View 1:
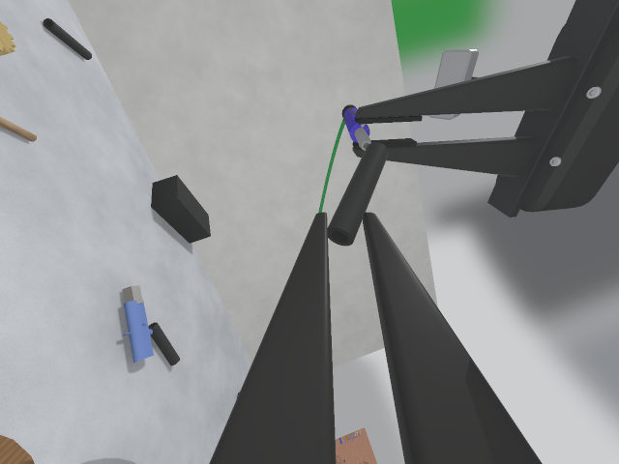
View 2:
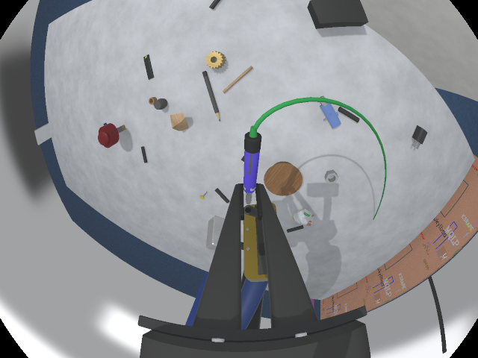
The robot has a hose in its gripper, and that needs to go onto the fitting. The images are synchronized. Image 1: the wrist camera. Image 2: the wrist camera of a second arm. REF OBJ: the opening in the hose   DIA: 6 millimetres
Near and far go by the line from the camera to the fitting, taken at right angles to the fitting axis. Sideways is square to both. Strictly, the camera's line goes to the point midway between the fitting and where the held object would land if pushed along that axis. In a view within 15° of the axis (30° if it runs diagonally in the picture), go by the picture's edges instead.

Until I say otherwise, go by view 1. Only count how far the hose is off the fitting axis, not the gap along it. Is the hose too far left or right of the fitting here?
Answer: right
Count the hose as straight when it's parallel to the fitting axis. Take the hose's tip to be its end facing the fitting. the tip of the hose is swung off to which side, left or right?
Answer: right
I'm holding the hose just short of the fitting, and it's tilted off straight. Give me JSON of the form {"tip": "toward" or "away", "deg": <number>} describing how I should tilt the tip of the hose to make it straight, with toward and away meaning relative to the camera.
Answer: {"tip": "away", "deg": 4}
